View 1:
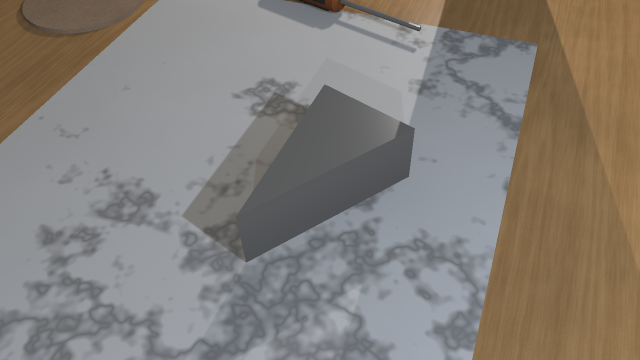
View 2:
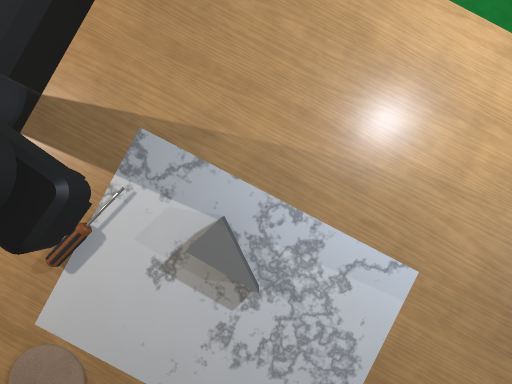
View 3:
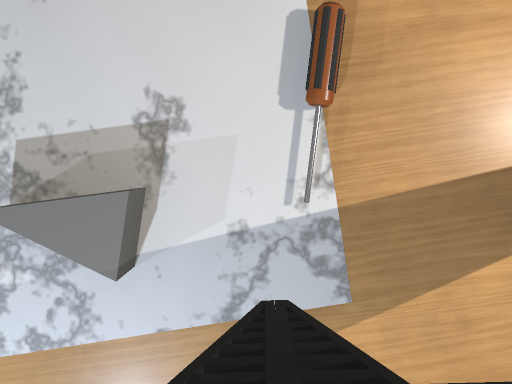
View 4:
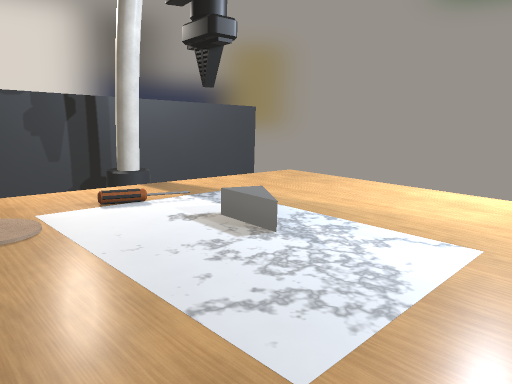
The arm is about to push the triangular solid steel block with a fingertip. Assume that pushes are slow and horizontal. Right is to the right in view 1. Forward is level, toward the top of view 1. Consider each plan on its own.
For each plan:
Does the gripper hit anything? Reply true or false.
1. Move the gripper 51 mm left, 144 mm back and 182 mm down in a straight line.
true
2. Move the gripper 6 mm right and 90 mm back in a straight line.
false
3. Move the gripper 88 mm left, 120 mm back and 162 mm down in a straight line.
true
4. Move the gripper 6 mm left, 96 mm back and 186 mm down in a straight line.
true
